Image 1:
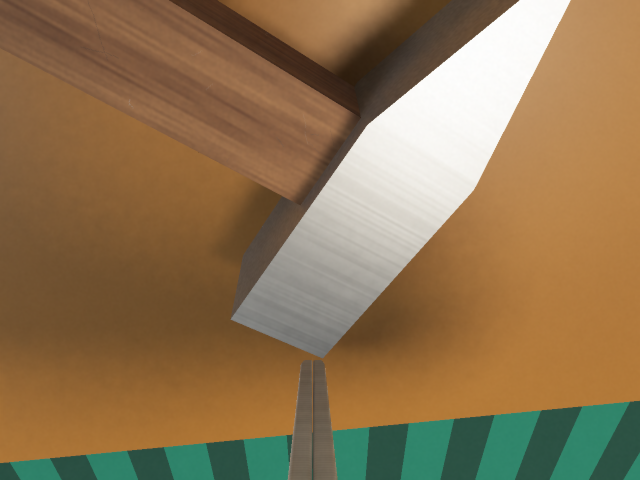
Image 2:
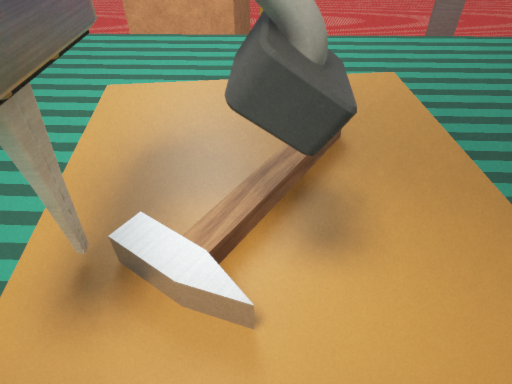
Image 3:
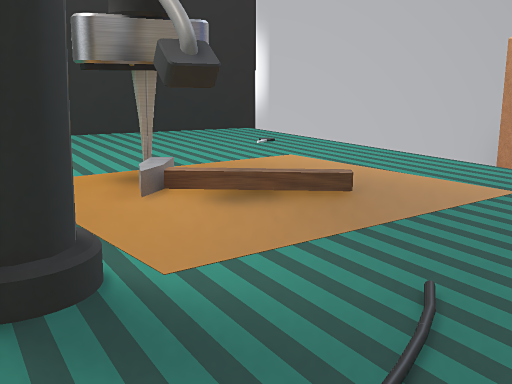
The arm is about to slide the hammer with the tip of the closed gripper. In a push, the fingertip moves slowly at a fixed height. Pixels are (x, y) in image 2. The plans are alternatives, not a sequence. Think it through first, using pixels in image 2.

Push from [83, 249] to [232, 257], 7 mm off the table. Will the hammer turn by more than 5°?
Center of mass: [188, 252]
Looking along the push, its line passes 2 mm left of the center of mass.
That leaves almost no lever to turn it.
Answer: No

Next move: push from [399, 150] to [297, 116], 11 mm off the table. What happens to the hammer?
Center of mass: [188, 252]
Looking along the push, its line passes 161 mm right of the center of mass.
Pushing on the right turns it counterclockwise.
Answer: It slides, and turns counterclockwise by about 15° (seen from above).

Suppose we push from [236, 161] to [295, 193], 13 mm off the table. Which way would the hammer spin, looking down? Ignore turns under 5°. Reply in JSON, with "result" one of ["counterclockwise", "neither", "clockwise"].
Center of mass: [188, 252]
Looking along the push, its line passes 75 mm left of the center of mass.
Pushing on the left turns it clockwise.
Answer: {"result": "clockwise"}

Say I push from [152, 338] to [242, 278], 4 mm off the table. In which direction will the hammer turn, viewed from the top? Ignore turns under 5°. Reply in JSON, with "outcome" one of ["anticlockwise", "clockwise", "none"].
Center of mass: [188, 252]
Looking along the push, its line passes 28 mm right of the center of mass.
Pushing on the right turns it counterclockwise.
Answer: {"outcome": "anticlockwise"}

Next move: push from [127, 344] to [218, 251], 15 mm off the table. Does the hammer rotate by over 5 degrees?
Center of mass: [188, 252]
Looking along the push, its line passes 15 mm right of the center of mass.
Pushing on the right turns it counterclockwise.
Answer: Yes

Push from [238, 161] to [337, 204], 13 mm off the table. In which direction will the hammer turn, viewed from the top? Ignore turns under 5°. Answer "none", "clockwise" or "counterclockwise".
Center of mass: [188, 252]
Looking along the push, its line passes 79 mm left of the center of mass.
Pushing on the left turns it clockwise.
Answer: clockwise
